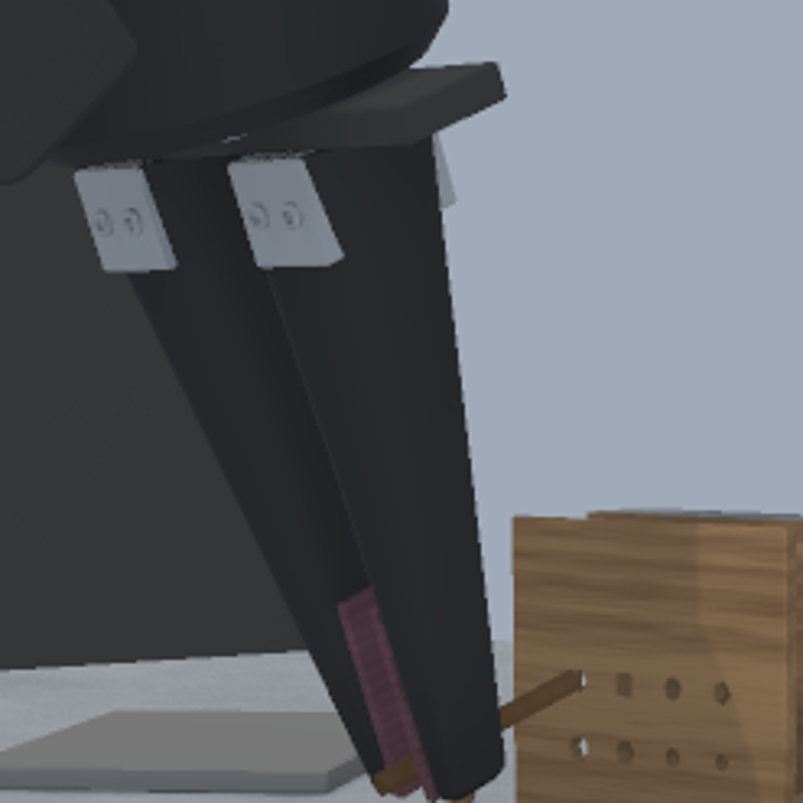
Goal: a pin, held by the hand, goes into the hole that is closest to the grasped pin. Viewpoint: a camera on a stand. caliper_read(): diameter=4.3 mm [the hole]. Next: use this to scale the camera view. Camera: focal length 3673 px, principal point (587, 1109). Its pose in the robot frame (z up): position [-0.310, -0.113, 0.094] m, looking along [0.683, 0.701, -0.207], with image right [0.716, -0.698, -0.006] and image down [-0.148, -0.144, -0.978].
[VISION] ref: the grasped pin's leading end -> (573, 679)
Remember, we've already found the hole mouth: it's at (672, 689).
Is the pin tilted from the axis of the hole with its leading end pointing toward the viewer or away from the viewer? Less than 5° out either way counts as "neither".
toward

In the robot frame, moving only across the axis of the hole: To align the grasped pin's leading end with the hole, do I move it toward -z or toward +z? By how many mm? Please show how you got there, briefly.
Move toward the bottom of the picture ≈ 3.4 mm, along [0.00, -0.13, -0.99]
Move away from the viewer ≈ 0.2 mm, along [0.00, 0.99, -0.13]
z: 3.4 × -0.99 + 0.2 × -0.13 = -3.4 mm
Answer: 3.4 mm -z

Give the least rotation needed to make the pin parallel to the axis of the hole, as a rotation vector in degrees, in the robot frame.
[0, 21, 9]

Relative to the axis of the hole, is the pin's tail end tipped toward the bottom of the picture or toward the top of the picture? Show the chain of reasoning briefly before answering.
Leading end at (573, 679)
30 mm back along its center line: (441, 751)
If it were straight, that would be at (448, 691)
The difference has a component of 59.3 px toward the bottom of the picture
At about 5.83 px/mm, that's 59.3 / 5.83 = 10.2 mm
Its tail end leans asin(10.2 / 30) = 20° that way, so its leading end points toward the top of the picture
Answer: down

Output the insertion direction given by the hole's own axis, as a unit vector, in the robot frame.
[1.00, 0.00, 0.00]

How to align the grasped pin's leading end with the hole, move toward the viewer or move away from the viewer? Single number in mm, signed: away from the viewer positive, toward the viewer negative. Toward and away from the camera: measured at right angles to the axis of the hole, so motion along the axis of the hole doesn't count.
0.2

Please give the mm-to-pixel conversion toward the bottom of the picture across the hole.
5.5

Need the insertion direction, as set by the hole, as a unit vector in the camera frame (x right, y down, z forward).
[0.72, -0.15, 0.68]

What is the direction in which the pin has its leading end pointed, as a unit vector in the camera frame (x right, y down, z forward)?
[0.76, -0.47, 0.44]

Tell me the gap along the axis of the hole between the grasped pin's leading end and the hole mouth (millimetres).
24.8

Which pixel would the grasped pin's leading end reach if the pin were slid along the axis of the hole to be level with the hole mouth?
(671, 670)
